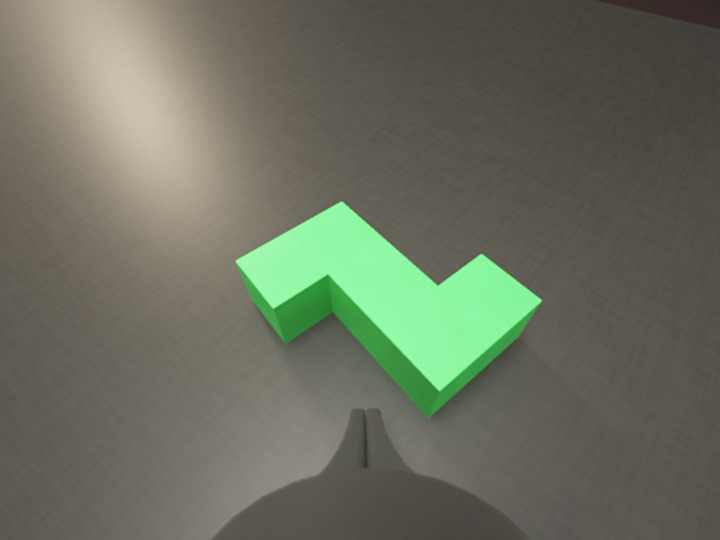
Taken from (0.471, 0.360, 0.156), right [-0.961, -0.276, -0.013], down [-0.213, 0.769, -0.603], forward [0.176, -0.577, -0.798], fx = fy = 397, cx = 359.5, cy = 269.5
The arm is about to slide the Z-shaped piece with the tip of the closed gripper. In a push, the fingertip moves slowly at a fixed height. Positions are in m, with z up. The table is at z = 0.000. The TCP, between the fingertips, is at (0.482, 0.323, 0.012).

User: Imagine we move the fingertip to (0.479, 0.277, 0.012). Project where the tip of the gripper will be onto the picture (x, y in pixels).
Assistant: (401, 320)

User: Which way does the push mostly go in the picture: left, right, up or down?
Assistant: up

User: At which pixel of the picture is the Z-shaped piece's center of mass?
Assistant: (381, 300)

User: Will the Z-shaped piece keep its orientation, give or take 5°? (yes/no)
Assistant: no

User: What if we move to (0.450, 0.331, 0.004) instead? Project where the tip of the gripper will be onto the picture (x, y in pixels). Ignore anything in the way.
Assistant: (449, 486)

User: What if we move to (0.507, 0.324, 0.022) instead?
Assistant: (291, 403)
